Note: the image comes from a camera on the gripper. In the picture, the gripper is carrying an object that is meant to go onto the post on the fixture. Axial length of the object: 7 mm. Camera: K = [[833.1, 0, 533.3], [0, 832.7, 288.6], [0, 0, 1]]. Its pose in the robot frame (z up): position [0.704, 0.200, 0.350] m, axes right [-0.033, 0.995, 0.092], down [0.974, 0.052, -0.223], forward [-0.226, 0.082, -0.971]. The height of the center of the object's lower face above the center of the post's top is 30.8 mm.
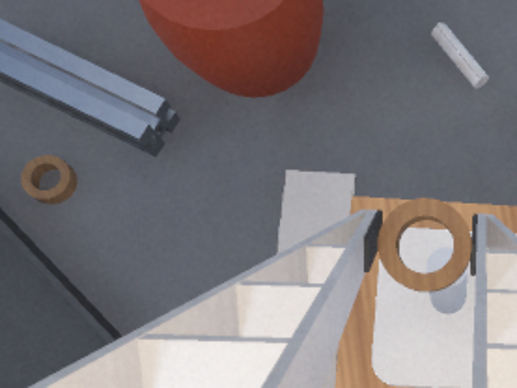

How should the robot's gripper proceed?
Swing the object's upper end 10 degrees up in the image, pivoting on its lower end. Shift the object 4.0 mm right and 3.7 mm up in the image. Then guide it straight on.
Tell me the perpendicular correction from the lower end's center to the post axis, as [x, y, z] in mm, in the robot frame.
[-3.8, 3.8, 0.0]
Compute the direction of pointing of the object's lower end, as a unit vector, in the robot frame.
[-0.18, 0.02, -0.98]
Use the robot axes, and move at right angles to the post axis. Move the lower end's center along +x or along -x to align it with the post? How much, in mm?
-x, 3.8 mm
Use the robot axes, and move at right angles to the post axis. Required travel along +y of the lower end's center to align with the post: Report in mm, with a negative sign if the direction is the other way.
3.8
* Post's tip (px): [447, 267]
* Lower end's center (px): [427, 247]
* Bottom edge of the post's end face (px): [446, 287]
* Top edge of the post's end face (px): [447, 247]
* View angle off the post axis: 14 degrees
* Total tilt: 10 degrees
